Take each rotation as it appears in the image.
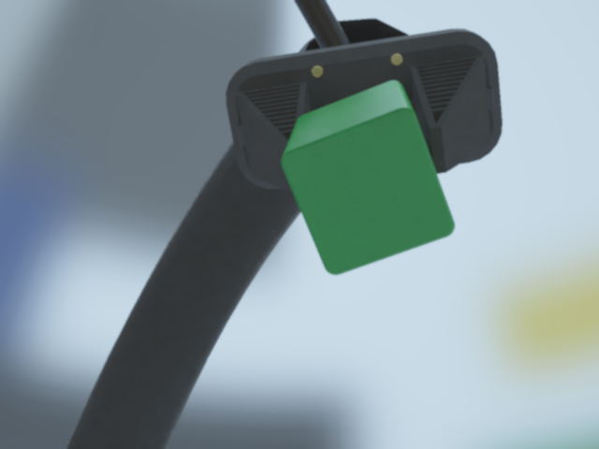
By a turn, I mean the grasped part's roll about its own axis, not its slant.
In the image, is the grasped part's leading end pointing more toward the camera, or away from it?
toward
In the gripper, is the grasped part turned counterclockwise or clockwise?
counterclockwise
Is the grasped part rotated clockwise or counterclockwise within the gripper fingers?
counterclockwise
